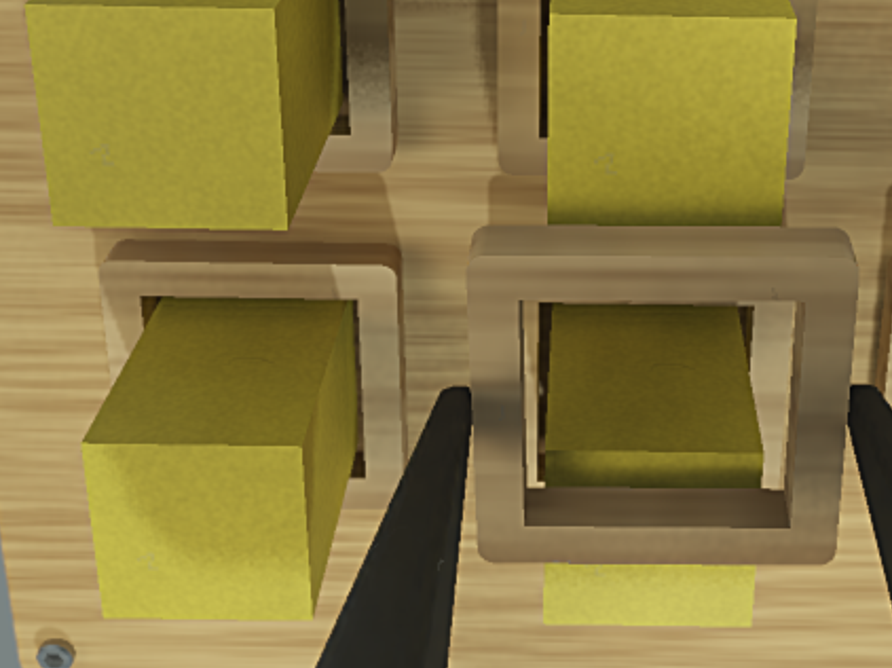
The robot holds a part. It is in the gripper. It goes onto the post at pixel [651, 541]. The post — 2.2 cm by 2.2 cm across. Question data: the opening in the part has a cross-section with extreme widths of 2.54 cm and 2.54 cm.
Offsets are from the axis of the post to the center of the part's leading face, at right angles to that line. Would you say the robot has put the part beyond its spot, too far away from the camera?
No
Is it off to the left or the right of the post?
right
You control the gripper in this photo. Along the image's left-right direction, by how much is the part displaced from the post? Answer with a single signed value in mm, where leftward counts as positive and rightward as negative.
-1.7 mm
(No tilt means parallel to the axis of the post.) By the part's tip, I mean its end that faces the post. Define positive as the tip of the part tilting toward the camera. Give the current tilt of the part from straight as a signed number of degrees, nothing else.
2
